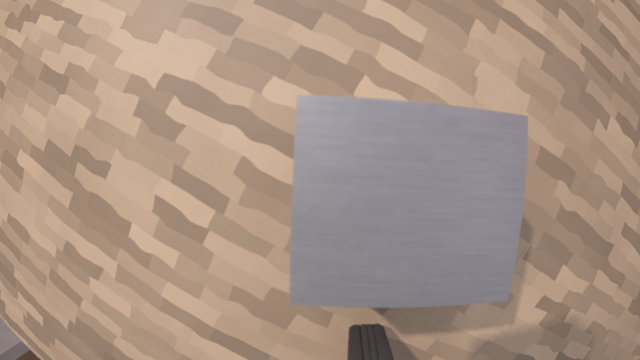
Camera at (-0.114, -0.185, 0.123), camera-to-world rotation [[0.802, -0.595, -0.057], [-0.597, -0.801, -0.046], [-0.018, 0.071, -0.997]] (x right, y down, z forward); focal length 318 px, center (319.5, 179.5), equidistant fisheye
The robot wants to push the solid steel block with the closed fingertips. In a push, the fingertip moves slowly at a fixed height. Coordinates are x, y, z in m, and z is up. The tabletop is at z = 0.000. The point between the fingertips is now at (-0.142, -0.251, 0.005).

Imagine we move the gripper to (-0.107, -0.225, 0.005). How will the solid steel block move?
It slides, and turns counterclockwise by about 10° (seen from above).
